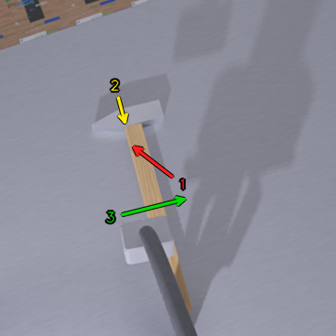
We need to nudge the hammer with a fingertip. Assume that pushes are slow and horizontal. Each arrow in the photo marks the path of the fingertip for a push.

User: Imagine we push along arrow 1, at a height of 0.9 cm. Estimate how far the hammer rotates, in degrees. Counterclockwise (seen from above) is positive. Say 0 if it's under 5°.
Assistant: -30
